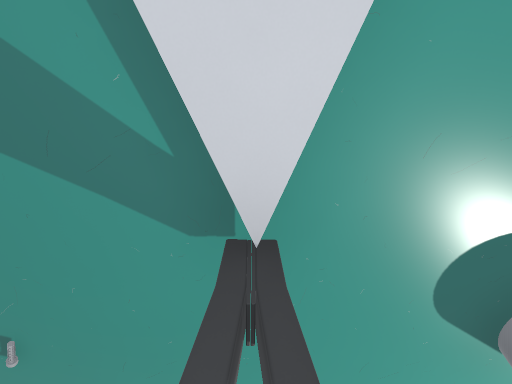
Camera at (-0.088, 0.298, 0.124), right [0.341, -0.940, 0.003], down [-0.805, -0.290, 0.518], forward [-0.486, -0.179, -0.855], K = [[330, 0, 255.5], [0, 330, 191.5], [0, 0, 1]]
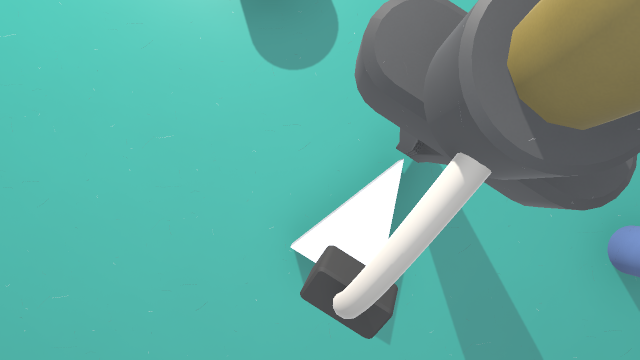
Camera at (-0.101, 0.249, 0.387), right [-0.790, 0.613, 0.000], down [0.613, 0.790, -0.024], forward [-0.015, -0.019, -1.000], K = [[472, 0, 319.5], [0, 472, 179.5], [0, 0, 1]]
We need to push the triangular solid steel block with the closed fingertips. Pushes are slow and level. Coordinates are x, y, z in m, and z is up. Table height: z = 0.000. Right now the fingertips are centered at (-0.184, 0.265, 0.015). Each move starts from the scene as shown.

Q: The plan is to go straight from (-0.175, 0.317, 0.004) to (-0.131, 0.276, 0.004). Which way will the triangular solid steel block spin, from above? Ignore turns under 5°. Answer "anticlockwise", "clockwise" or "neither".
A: anticlockwise

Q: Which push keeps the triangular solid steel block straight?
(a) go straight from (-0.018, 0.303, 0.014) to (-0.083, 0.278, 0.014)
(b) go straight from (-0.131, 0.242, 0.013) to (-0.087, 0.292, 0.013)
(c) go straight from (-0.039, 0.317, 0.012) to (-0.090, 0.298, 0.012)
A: (c)

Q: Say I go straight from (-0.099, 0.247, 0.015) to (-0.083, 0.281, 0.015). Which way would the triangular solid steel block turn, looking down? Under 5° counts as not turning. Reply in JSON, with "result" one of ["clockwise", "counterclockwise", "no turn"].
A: {"result": "counterclockwise"}

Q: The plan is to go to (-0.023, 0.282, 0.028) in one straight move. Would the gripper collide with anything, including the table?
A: Yes

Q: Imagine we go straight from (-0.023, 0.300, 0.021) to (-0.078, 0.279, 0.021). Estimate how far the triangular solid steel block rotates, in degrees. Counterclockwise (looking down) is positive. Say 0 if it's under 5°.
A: -13

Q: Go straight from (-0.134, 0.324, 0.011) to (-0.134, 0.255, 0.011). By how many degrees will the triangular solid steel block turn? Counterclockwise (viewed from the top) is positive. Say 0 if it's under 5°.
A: 39
